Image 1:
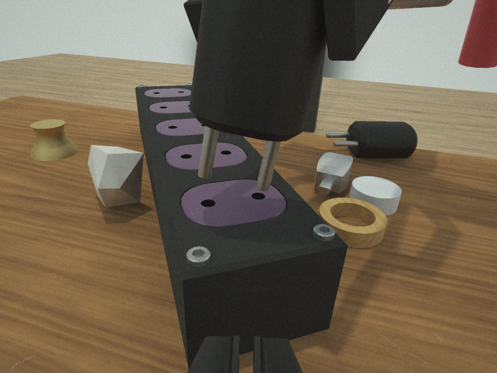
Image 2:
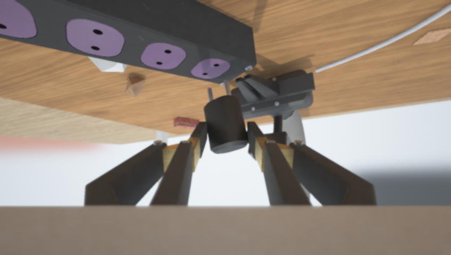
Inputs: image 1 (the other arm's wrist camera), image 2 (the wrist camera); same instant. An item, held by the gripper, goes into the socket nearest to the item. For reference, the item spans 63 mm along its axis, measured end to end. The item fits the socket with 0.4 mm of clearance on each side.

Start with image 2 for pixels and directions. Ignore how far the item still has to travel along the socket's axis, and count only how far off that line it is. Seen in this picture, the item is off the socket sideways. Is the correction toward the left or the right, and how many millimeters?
Toward the left, 5.1 mm
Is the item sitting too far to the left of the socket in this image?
No
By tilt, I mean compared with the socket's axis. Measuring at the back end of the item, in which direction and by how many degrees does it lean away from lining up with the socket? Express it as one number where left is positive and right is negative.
-5.4°
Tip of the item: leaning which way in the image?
Left
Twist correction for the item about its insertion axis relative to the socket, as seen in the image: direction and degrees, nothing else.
counterclockwise 22.1°
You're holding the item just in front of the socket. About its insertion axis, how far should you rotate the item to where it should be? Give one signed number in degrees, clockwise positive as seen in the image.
-22.1°
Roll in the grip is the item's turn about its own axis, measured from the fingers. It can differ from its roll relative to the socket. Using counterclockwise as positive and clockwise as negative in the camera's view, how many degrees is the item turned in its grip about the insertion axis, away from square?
+32.0°
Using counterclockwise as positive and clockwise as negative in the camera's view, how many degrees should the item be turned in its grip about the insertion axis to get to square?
-32.0°
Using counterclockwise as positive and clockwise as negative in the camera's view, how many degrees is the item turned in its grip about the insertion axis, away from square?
+32.0°
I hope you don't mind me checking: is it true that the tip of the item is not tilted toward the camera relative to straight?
Yes
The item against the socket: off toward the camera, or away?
away
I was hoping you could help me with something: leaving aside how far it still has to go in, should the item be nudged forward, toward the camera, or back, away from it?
forward
